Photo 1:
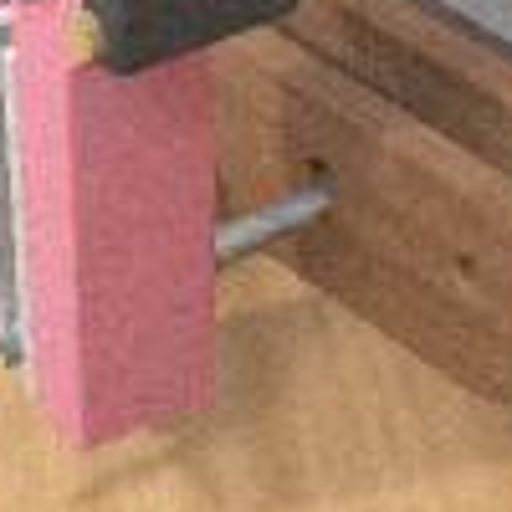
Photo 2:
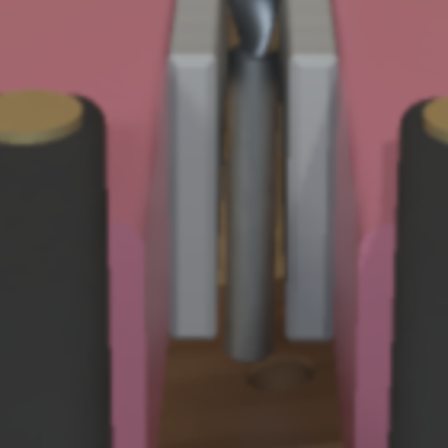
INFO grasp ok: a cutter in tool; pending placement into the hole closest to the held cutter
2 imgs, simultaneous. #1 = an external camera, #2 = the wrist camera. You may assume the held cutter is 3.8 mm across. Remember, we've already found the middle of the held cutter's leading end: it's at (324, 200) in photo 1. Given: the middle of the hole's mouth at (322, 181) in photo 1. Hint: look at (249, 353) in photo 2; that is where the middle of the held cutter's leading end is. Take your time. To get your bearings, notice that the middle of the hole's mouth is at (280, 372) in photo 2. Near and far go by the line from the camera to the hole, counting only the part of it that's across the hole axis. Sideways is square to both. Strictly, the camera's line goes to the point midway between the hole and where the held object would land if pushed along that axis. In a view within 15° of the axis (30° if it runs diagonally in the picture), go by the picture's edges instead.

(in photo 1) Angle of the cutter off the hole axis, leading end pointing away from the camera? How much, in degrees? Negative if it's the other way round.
-6
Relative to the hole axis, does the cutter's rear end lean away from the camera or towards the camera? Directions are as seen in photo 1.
Away
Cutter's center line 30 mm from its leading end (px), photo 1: (80, 309)
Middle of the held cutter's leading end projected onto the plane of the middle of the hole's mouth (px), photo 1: (336, 192)
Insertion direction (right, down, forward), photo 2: [0.14, 0.97, 0.19]
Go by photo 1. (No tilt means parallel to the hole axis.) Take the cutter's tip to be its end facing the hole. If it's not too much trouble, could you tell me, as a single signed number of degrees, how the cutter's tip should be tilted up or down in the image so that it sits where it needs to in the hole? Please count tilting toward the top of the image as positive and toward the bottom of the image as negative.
+7°
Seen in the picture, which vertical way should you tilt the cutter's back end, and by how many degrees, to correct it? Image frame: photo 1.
Down, 7°
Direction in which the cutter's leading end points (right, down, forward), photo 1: [0.82, -0.32, 0.47]
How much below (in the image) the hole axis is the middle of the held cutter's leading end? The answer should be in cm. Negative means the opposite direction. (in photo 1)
0.2
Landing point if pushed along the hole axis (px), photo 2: (252, 373)
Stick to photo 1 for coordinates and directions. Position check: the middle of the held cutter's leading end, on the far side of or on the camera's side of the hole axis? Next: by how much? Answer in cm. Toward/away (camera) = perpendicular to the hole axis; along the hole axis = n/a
Camera's side, 0.1 cm
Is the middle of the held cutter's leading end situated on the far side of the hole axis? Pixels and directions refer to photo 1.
No
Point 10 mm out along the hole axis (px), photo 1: (252, 224)
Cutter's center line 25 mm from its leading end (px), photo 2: (253, 43)
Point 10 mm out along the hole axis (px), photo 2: (262, 251)
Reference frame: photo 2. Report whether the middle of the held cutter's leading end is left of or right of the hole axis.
Left
